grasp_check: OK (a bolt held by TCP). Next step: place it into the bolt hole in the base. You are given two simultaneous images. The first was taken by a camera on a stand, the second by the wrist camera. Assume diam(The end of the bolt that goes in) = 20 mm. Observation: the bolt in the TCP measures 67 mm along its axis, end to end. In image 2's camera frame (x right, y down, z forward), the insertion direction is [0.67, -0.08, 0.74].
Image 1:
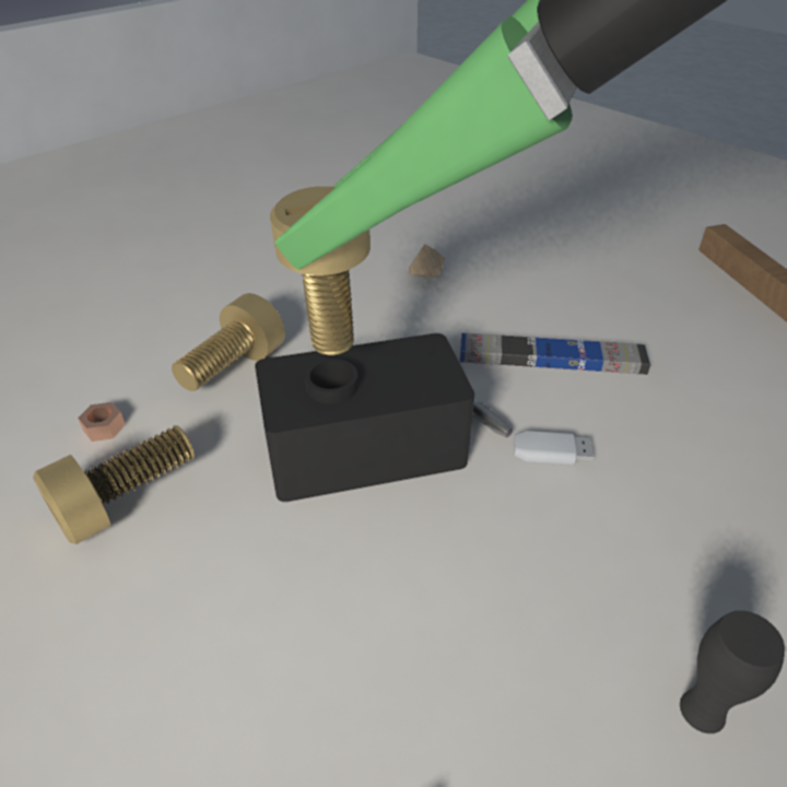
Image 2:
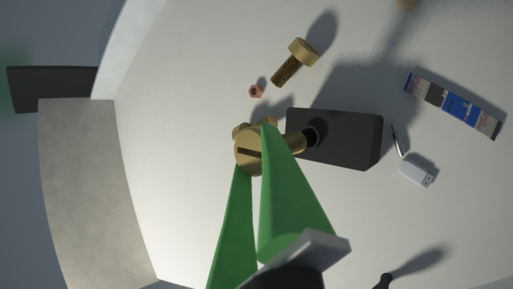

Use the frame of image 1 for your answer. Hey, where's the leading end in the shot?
(332, 341)
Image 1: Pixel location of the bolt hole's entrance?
(331, 374)
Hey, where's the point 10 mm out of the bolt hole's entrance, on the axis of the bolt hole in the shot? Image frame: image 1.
(330, 358)
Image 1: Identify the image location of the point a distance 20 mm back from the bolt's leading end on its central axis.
(329, 305)
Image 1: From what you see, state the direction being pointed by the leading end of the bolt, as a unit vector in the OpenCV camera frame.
[0.01, 0.71, 0.70]
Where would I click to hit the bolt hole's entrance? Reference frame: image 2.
(308, 137)
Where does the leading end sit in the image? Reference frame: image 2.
(298, 142)
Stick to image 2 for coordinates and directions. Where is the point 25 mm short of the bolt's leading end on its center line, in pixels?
(282, 145)
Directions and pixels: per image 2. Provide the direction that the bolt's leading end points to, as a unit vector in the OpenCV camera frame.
[0.69, -0.12, 0.71]
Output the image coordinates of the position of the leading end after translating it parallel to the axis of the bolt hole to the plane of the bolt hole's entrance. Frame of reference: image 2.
(309, 140)
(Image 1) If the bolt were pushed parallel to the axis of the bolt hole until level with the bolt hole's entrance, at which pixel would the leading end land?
(335, 378)
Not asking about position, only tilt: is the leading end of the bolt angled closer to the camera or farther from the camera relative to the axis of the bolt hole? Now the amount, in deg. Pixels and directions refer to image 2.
2.3° closer
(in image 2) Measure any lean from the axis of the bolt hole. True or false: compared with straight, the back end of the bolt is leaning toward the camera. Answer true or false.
false
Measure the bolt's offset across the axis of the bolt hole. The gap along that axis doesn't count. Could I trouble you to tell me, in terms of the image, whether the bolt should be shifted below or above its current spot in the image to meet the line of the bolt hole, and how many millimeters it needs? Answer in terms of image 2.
Above, 3.3 mm
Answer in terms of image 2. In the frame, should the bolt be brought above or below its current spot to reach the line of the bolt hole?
Above
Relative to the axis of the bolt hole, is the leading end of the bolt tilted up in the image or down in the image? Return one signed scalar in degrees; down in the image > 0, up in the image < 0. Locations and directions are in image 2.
-2.3
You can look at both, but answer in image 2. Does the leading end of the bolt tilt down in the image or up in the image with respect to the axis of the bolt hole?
Up
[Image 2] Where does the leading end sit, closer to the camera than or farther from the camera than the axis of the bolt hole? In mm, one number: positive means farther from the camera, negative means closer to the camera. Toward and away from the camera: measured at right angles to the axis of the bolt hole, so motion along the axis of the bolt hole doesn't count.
-0.7
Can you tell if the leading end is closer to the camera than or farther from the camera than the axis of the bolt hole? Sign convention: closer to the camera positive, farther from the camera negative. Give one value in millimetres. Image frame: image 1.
+2.8
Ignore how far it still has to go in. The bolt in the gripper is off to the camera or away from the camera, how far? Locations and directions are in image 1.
To the camera, 2.8 mm.
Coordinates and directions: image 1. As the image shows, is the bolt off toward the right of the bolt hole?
Yes
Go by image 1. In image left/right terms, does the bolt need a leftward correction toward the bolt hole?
Yes
